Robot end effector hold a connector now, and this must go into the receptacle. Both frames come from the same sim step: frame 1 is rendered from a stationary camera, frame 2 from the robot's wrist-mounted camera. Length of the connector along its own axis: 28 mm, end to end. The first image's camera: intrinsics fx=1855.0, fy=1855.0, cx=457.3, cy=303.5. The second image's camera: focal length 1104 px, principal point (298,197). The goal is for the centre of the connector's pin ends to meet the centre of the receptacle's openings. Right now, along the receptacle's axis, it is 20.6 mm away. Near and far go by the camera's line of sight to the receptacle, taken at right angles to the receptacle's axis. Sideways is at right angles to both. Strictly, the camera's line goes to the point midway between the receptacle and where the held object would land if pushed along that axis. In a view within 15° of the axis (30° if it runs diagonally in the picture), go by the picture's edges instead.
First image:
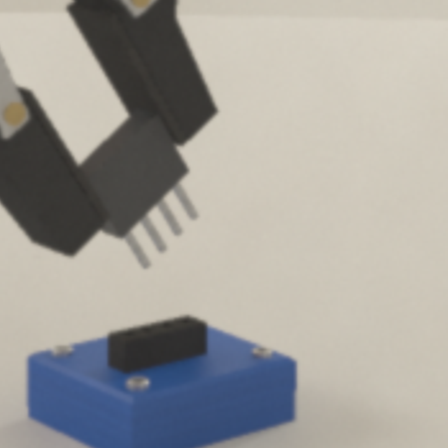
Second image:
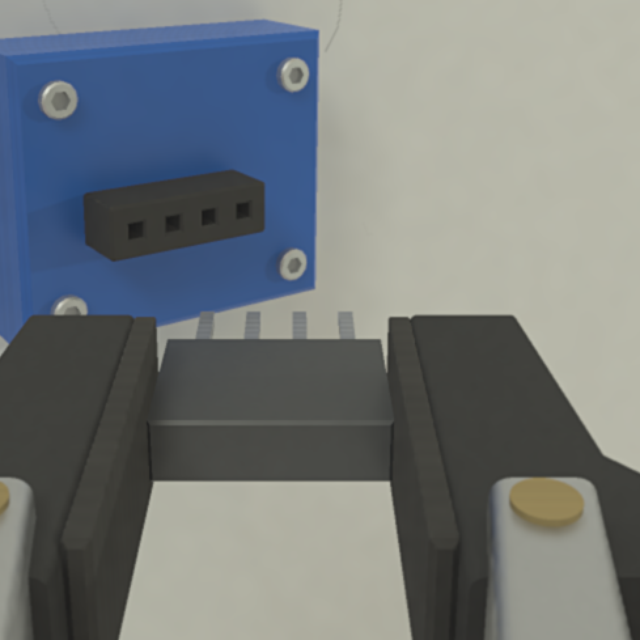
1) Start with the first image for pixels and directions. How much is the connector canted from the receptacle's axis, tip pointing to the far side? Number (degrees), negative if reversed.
25

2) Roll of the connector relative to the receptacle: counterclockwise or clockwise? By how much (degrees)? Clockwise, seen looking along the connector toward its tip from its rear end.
1° counterclockwise

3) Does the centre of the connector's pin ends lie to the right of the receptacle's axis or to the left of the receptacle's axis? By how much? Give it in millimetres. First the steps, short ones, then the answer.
Tip at (171,241), receptacle at (157,326)
Gap along the axis ≈ 20.6 mm
Pushed straight in, it lands at (170,334)
Its miss has a component of 12.6 px right
Scale that way ≈ 4.7 px/mm
Offset = 12.6 / 4.7 = 2.7 mm
Answer: 2.7 mm right

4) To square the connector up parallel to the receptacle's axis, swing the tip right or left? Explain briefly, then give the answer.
Tip at (171,241)
20 mm back along its center line: (129,172)
If it were straight, that would be at (171,148)
The difference has a component of 41.9 px left
At about 4.92 px/mm, that's 41.9 / 4.92 = 8.5 mm
Its rear end leans asin(8.5 / 20) = 25° that way, so its tip points right
Answer: Left

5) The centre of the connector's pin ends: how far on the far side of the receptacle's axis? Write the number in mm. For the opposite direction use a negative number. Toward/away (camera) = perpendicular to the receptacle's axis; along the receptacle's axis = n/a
-5.1

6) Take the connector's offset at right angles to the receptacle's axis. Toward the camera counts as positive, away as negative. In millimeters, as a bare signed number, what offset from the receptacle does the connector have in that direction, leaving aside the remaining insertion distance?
5.1
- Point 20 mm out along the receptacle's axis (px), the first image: (158,237)
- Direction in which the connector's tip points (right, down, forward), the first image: [0.32, 0.68, 0.66]
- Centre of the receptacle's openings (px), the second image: (192,220)
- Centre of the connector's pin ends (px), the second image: (276,317)
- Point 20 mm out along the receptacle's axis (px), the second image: (281,266)
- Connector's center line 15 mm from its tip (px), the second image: (273,381)
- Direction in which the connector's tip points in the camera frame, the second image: [0.00, -0.32, 0.95]
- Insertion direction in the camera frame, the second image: [-0.57, -0.23, 0.79]
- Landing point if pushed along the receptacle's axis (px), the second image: (186,265)
